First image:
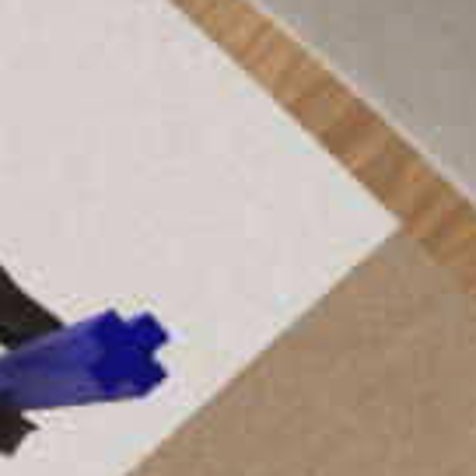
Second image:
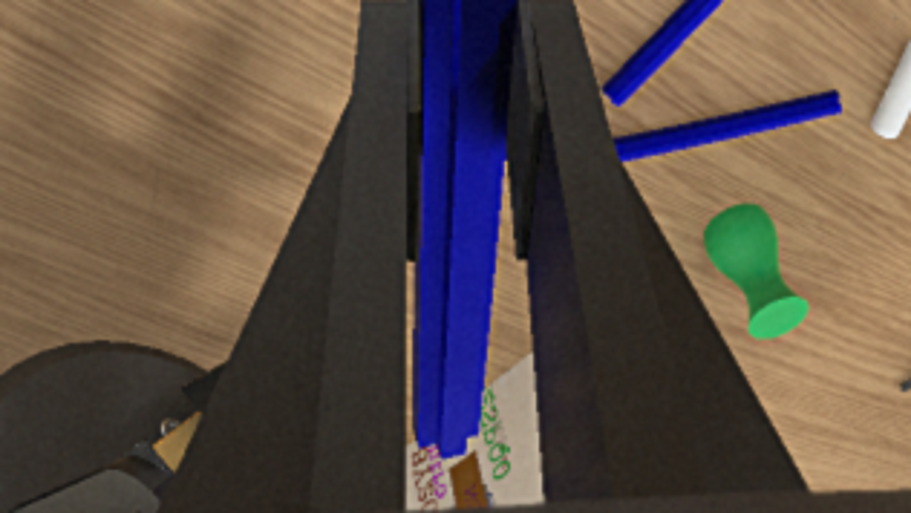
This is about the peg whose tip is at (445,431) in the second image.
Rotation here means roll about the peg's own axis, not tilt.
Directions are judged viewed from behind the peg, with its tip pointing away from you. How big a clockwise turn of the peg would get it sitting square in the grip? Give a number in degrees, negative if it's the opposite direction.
13

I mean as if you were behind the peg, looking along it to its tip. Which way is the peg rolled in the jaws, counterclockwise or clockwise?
Counterclockwise

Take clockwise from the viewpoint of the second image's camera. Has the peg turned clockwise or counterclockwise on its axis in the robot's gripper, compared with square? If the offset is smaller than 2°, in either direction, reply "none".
Counterclockwise

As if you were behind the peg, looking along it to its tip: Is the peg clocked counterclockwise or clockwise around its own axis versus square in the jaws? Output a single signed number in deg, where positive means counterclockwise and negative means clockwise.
13
